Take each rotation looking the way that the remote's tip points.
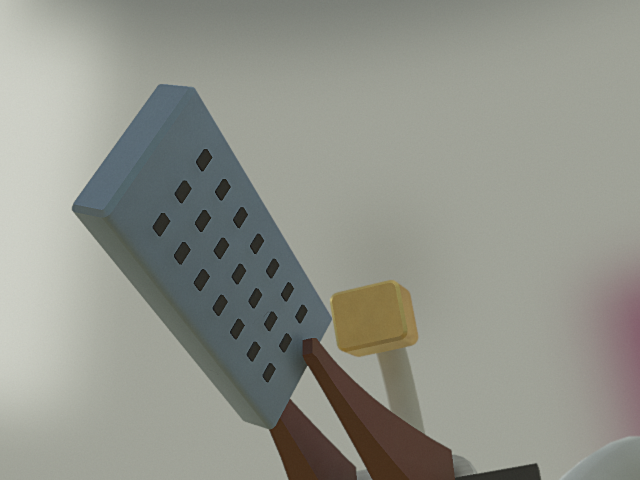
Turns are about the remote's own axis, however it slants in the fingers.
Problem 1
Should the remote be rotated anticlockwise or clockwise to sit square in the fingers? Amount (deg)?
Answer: 29 degrees clockwise
